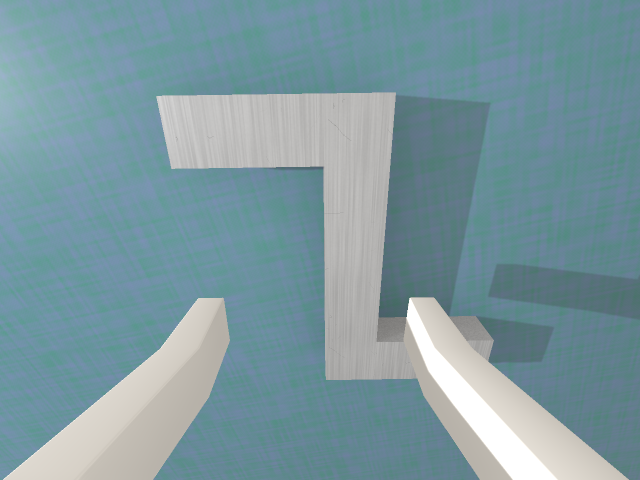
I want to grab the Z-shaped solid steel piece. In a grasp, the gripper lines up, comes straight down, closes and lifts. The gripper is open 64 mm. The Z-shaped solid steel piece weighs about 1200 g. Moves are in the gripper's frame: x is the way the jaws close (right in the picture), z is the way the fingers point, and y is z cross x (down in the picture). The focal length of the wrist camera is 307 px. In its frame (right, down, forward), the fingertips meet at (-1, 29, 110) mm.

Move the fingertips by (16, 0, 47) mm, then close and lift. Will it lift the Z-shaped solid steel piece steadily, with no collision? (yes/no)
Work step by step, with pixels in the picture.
Open fingertips: (285, 259) and (413, 259)
Their height above the table: 13 mm
Way in: clear.
The fingers overlap it by 7 mm from their tips.
Width at the pads: 27 mm
Once gripped, the pads press on it head-on.
Weight: about 1200 g
Center of mass: (351, 255), 1 mm horizontally from the middle of where it's gripped
The pads can hold that.
Answer: yes
